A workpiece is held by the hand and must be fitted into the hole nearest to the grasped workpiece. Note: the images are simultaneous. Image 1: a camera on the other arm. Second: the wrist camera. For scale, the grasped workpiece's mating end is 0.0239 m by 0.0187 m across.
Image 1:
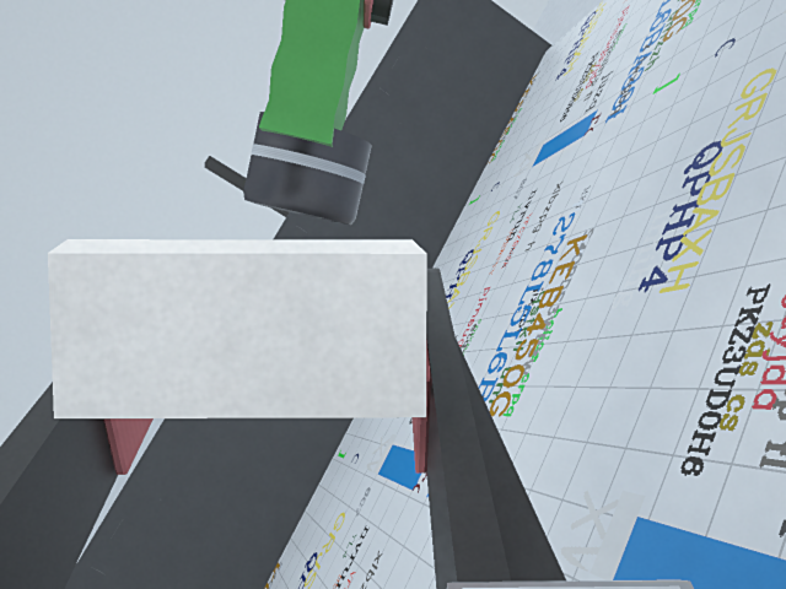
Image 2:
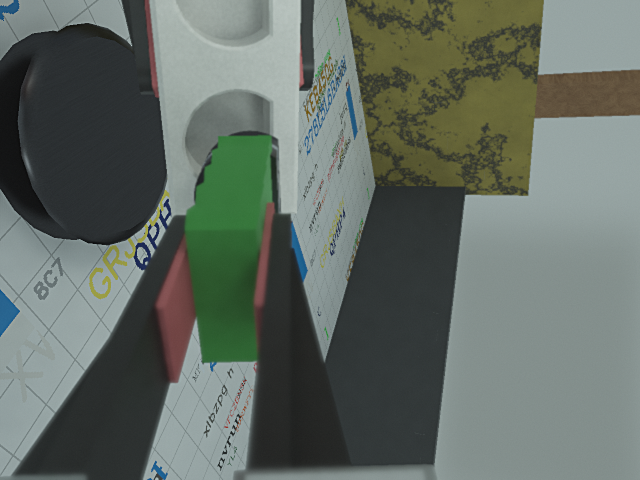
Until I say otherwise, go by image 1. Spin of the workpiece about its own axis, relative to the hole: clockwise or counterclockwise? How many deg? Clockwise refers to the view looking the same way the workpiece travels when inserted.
2° counterclockwise
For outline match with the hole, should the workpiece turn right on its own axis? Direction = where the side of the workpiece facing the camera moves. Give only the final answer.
no
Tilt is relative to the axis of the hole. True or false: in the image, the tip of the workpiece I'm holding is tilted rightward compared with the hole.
False
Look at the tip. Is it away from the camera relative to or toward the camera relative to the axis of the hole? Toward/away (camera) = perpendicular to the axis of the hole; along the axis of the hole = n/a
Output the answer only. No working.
away
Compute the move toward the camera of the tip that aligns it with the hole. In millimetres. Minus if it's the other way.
6.6
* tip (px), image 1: (288, 210)
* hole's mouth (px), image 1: (298, 240)
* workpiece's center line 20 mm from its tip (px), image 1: (312, 99)
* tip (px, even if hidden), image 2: (252, 176)
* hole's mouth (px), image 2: (239, 145)
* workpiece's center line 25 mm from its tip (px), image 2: (243, 220)
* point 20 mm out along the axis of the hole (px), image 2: (250, 174)
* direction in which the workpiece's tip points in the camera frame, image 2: [-0.03, -0.47, 0.88]
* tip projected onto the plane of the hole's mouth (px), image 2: (249, 168)
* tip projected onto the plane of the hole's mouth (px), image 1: (289, 240)
